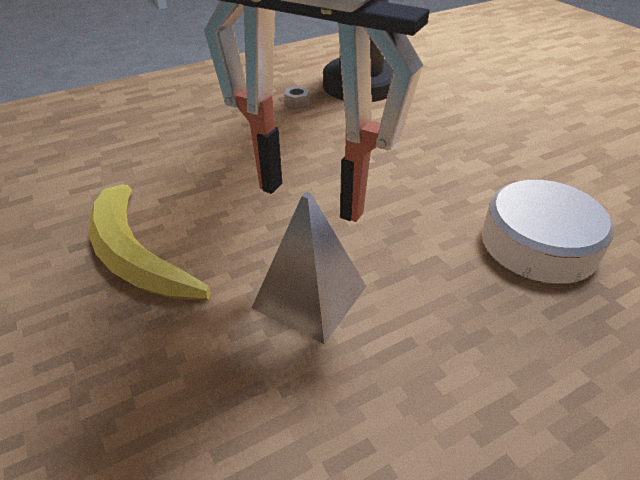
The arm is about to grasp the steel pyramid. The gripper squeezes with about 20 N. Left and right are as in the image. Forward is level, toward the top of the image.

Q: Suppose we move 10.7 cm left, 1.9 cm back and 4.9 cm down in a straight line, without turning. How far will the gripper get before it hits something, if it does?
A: All the way
